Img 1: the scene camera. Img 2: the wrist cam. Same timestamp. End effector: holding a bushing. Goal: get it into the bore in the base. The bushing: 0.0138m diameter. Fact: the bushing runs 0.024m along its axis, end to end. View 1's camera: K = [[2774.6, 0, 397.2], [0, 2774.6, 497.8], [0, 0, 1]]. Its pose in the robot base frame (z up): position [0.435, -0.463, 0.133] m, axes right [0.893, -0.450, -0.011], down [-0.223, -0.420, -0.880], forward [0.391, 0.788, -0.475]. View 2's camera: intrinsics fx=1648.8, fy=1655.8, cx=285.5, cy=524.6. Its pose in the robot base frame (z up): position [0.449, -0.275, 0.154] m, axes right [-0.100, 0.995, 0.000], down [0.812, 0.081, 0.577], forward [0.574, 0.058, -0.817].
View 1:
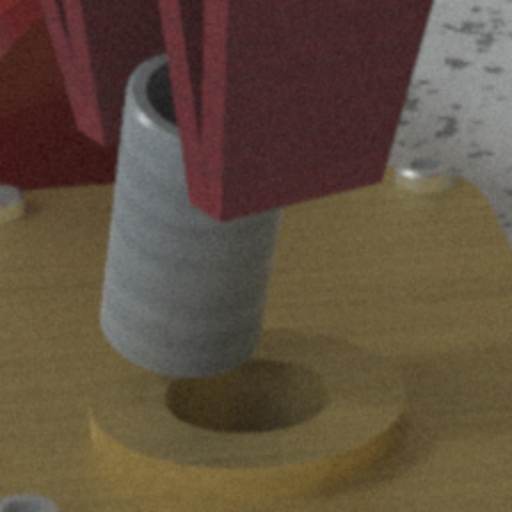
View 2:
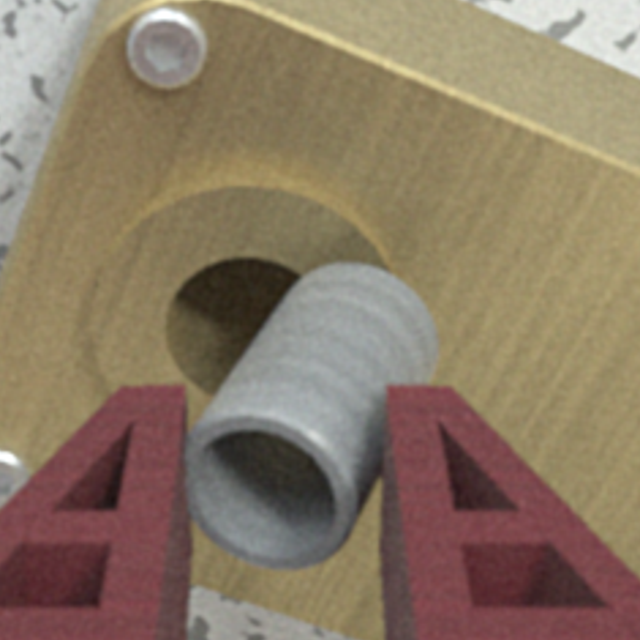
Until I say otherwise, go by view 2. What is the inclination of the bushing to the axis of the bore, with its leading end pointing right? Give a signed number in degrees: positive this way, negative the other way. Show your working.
Leading end at [357, 339]
20 mm back along its center line: [280, 466]
If it were straight, that would be at [367, 473]
The difference has a component of 86.2 px left
At about 13.61 px/mm, that's 86.2 / 13.61 = 6.3 mm
Its tail end leans asin(6.3 / 20) = 18° that way, so its leading end points right
Final answer: 18

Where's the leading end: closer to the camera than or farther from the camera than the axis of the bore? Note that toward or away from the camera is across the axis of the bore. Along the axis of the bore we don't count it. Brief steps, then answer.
View 2: leading end at [357, 339], bore at [247, 331]
View 1: leading end at [181, 322], bore at [248, 395]
Let g be the gap along the axis, d the offset away from view 2's camera, and s the offset to the right in view 2
s ≈ 9.3 mm
In view 2 it looks 0.3 mm out along the axis: 0.48 g + 0.88 d - 0.06 s = 0.3
In view 1 it looks 6.4 mm out along the axis: 0.9 g + 0.22 d + 0.38 s = 6.4
Solving: g = 3.4 mm, d = -0.9 mm
Final answer: Closer

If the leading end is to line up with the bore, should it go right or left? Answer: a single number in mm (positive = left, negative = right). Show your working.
Leading end at [357, 339], bore at [247, 331]
Gap along the axis ≈ 3.4 mm
Pushed straight in, it lands at [356, 320]
Its miss has a component of 109.2 px right
Scale that way ≈ 11.76 px/mm
Offset = 109.2 / 11.76 = 9.3 mm
Final answer: 9.3
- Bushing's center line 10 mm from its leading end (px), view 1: [194, 231]
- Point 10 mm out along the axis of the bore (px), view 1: [243, 286]
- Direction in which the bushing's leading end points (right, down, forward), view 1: [-0.16, 0.71, 0.68]
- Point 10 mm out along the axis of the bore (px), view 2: [244, 392]
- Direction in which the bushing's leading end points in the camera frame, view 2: [0.32, -0.55, 0.77]
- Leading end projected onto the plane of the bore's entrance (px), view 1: [183, 359]

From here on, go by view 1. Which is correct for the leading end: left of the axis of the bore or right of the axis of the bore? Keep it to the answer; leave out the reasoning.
Left

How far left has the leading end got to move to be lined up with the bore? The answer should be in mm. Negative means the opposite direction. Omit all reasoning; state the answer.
-5.3

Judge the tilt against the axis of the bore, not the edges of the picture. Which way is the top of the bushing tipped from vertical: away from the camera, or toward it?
toward

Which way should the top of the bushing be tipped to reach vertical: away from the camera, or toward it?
away
